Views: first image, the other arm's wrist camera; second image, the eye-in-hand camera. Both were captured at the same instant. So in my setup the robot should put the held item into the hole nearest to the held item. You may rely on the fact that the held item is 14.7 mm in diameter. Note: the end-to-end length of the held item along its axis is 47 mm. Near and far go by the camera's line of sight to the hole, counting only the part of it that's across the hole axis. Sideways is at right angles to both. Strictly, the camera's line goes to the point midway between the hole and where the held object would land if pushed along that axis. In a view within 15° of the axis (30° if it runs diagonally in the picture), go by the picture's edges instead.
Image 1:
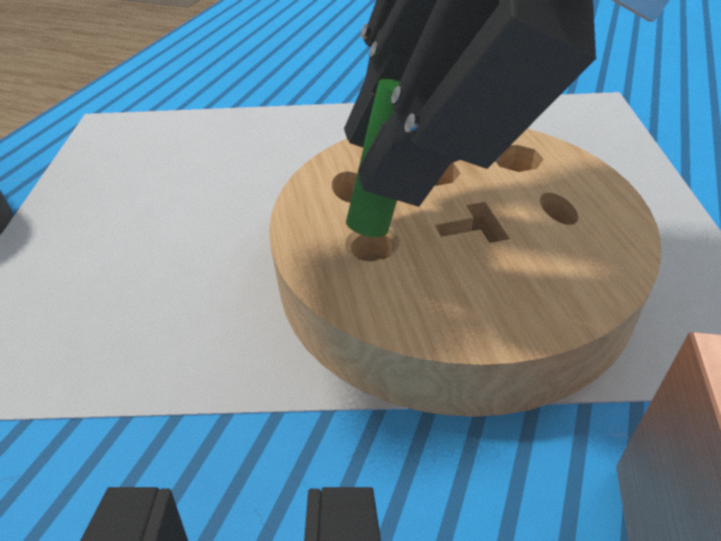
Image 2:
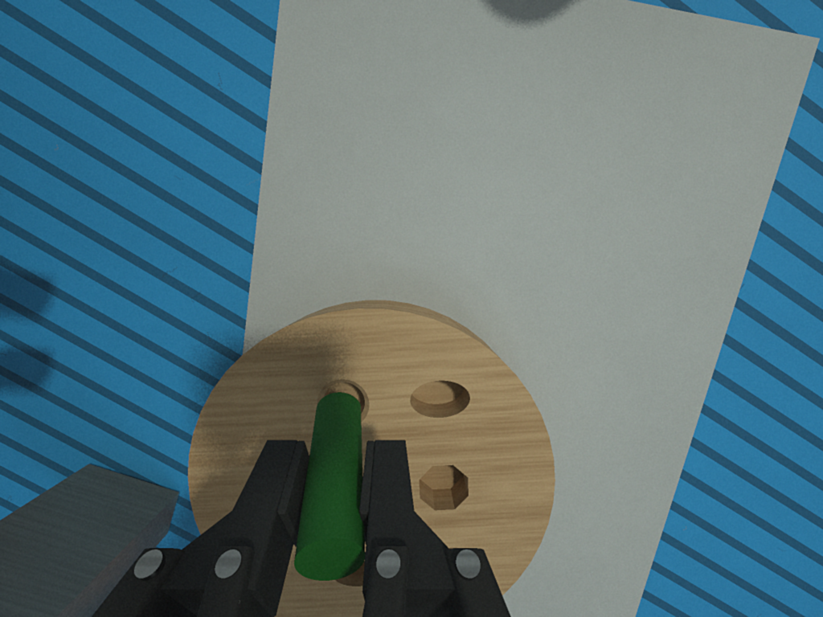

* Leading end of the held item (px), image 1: (367, 225)
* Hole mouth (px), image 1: (372, 243)
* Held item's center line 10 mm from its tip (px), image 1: (374, 199)
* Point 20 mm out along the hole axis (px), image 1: (370, 195)
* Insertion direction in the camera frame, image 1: [0.04, 0.73, 0.69]
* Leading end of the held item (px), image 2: (338, 409)
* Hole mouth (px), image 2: (343, 404)
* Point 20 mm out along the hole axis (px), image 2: (330, 432)
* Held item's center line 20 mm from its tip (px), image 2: (336, 458)
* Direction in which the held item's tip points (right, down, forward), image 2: [-0.14, -0.43, 0.89]
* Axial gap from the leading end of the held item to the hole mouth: 7.8 mm
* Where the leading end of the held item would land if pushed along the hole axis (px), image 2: (343, 400)
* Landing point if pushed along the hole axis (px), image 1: (367, 243)

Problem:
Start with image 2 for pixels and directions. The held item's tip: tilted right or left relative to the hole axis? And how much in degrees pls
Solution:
14.5 degrees left

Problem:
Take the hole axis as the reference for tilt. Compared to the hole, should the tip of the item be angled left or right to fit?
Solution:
Right.

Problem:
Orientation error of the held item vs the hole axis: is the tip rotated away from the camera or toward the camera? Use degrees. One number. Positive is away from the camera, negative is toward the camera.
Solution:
-12.1

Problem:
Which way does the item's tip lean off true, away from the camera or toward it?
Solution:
Toward

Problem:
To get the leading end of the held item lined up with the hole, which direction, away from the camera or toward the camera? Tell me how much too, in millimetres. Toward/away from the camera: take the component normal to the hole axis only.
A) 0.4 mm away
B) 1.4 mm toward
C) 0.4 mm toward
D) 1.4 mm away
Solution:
D

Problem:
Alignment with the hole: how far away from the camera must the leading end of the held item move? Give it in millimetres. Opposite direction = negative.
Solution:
+1.4
